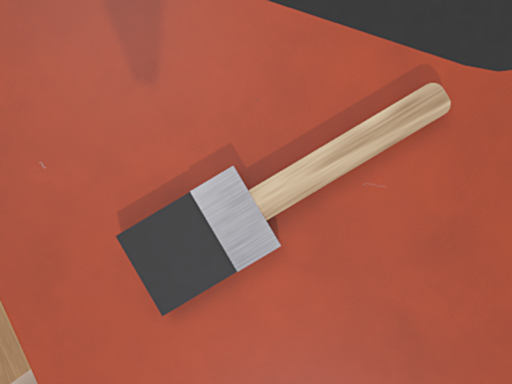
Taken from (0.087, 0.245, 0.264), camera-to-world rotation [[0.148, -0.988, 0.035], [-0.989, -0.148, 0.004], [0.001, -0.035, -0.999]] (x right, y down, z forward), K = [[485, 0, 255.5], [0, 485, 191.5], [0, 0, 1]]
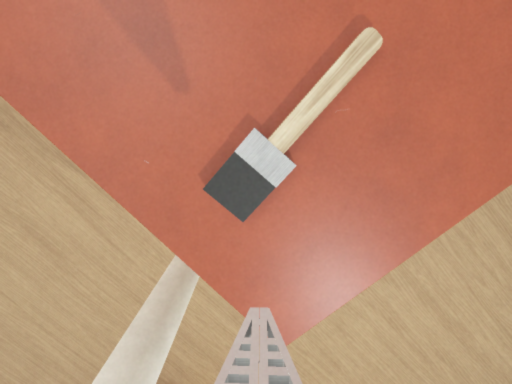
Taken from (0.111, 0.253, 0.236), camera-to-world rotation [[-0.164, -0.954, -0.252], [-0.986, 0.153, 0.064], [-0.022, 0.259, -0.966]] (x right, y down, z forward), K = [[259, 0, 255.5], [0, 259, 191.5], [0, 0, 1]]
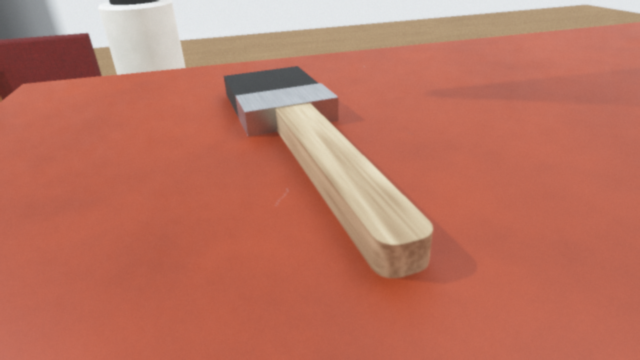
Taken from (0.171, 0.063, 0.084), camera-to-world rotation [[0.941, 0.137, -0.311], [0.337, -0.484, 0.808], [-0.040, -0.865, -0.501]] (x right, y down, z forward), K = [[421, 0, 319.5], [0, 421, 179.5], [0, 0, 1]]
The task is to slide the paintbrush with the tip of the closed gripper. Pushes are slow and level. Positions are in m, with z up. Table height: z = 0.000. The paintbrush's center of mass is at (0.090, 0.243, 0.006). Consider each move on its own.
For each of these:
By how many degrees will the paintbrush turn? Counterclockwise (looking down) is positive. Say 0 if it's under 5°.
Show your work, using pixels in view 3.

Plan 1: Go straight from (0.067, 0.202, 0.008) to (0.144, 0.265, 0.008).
Center of mass: (294, 118)
Path: (208, 143) to (412, 108)
Looking along the push, its line passes 0.017 m right of the center of mass.
Pushing on the right turns it counterclockwise.
Answer: 45

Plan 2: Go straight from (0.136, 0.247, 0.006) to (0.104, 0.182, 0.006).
Center of mass: (294, 118)
Path: (388, 125) to (264, 183)
Looking along the push, its line passes 0.039 m left of the center of mass.
Pushing on the left turns it clockwise.
Answer: -24

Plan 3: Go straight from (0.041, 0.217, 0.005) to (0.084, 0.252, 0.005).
Center of mass: (294, 118)
Path: (181, 130) to (290, 113)
Looking along the push, its line passes 0.011 m left of the center of mass.
Pushing on the left turns it clockwise.
Answer: -15

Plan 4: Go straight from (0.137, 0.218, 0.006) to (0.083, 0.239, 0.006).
Center of mass: (294, 118)
Path: (375, 152) to (277, 121)
Looking along the push, its line passes 0.007 m left of the center of mass.
Pushing on the left turns it clockwise.
Answer: -18

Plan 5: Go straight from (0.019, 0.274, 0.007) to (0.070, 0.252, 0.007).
Center of mass: (294, 118)
Path: (206, 87) to (266, 107)
The line of the push goes through the center of mass.
The fingertip meets that side 63° from head-on, so it slides along it, and the force ends up left of the center of mass.
That turns it clockwise.
Answer: -9

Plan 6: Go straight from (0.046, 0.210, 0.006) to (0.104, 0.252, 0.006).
Center of mass: (294, 118)
Path: (180, 135) to (327, 114)
Looking along the push, its line passes 0.001 m right of the center of mass.
That leaves almost no lever to turn it.
Answer: 0
